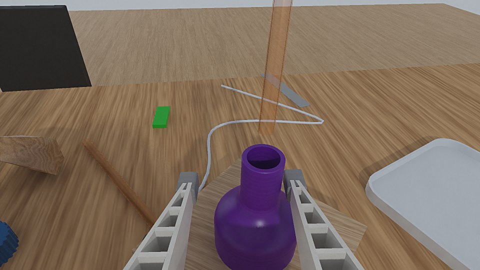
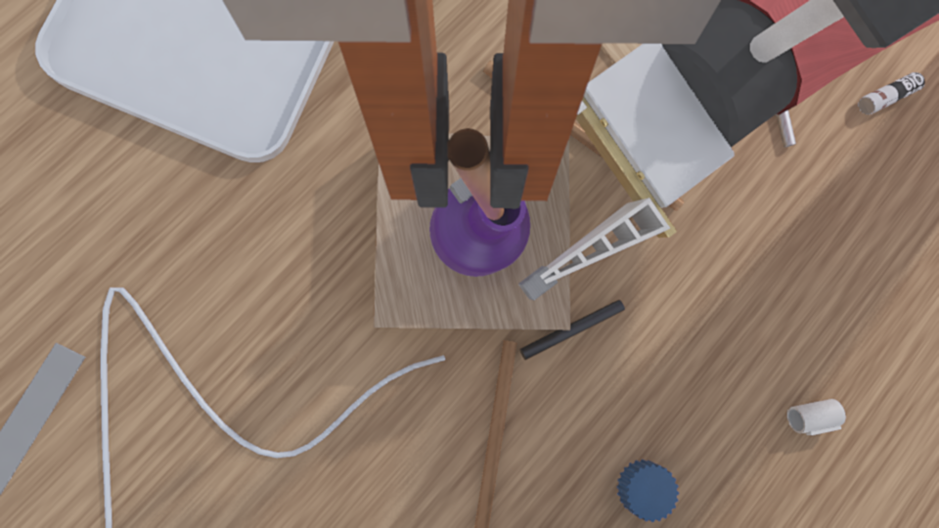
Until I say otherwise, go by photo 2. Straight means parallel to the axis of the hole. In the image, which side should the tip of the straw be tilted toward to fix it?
Left
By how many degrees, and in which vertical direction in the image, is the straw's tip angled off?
6° up
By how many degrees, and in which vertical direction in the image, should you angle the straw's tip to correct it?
6° down
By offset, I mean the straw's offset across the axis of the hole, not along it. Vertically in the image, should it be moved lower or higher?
Higher
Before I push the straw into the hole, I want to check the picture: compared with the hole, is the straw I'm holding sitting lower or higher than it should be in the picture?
lower
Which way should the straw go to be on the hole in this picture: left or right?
right
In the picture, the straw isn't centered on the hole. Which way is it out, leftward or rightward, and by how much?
Leftward, 6.6 mm
